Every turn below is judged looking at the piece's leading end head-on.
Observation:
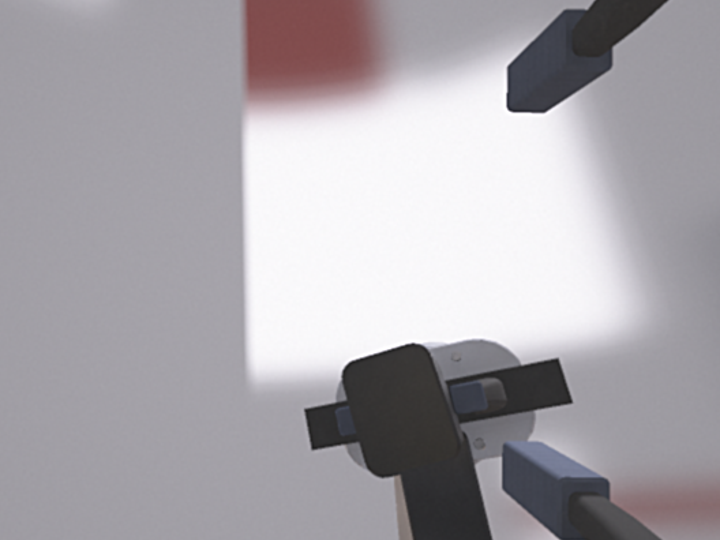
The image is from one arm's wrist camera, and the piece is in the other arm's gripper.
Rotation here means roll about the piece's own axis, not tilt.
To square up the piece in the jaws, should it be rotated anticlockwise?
No
